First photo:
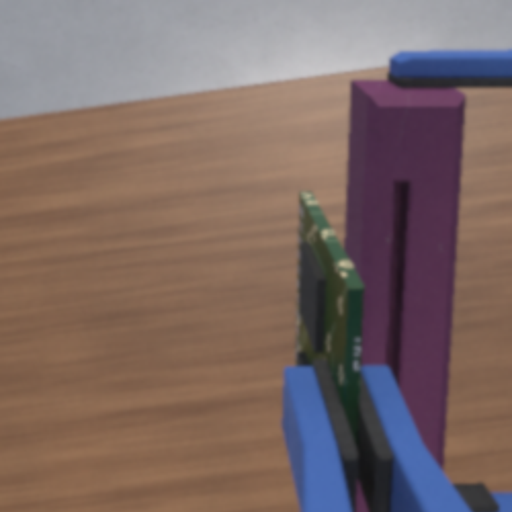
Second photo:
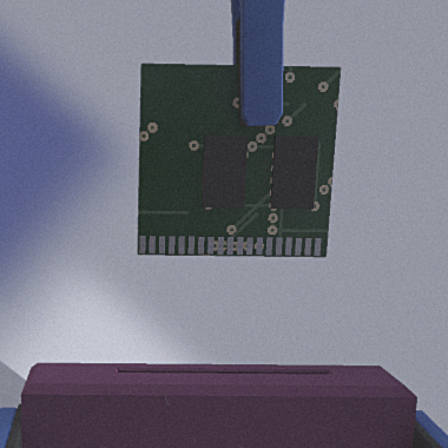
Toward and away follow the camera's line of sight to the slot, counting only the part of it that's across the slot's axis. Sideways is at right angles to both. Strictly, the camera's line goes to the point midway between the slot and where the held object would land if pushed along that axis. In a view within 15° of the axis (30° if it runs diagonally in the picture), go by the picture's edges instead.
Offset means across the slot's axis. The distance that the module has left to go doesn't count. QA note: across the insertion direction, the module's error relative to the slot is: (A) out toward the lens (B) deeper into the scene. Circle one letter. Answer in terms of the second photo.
B

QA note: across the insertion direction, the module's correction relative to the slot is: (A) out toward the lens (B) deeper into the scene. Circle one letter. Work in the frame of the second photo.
A

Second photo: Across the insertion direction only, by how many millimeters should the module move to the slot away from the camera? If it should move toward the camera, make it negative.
-17 mm
